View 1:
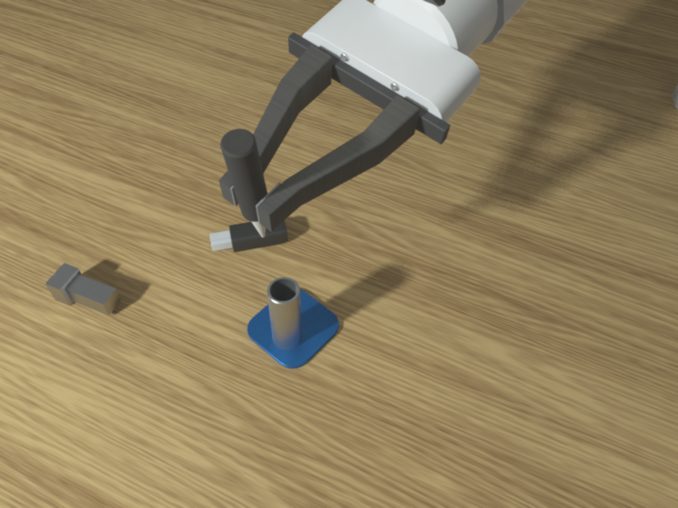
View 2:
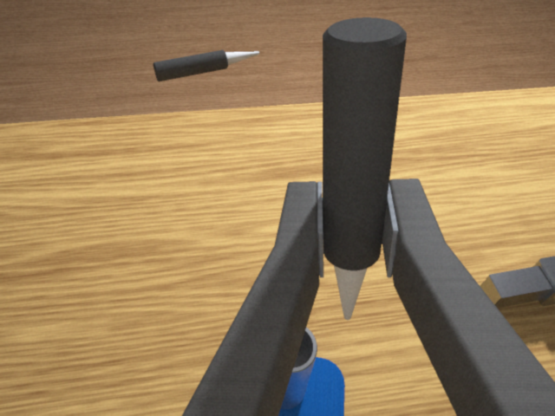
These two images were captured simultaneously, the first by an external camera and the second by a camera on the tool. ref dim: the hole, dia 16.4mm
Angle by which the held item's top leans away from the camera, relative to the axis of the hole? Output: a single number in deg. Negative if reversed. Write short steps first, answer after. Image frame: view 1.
Lower end at x=263, y=235
50 mm back along its center line: x=250, y=188
If it were straight, that would be at x=255, y=170
The difference has a component of 15.8 px closer to the camera
At about 1.43 px/mm, that's 15.8 / 1.43 = 11.0 mm
Its top leans asin(11.0 / 50) = 13° that way, so its lower end points farther from the camera
Final answer: -13

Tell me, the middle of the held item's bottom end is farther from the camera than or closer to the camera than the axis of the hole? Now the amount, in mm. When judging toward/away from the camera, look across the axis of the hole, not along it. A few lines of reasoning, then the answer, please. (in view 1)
View 1: lower end at x=263, y=235, hole at x=283, y=289
View 2: lower end at x=347, y=317, hole at x=291, y=346
Let g be the gap along the axis, d the offset away from view 1's camera, and s the offset to the right in view 1
s ≈ -8.5 mm
In view 1 it looks 31.3 mm out along the axis: 0.58 g + 0.82 d + 0.02 s = 31.3
In view 2 it looks 11.5 mm out along the axis: 0.35 g - 0.57 d - 0.74 s = 11.5
Solving: g = 36.0 mm, d = 12.9 mm
Final answer: Farther, 12.9 mm

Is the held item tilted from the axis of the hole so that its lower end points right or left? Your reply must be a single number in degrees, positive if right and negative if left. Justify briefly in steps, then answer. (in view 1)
Lower end at x=263, y=235
50 mm back along its center line: x=250, y=188
If it were straight, that would be at x=255, y=170
The difference has a component of 6.8 px left
At about 2.06 px/mm, that's 6.8 / 2.06 = 3.3 mm
Its top leans asin(3.3 / 50) = 4° that way, so its lower end points right
Final answer: 4

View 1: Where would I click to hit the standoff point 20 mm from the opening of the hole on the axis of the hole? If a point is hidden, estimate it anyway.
x=281, y=269

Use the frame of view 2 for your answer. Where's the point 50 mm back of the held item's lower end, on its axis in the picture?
x=354, y=190

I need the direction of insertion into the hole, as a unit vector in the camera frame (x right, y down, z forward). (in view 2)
[-0.04, 0.61, 0.79]

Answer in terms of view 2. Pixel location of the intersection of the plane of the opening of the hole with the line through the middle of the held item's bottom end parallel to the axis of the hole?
x=332, y=356

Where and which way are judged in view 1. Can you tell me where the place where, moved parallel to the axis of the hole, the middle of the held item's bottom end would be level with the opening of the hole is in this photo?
x=267, y=273
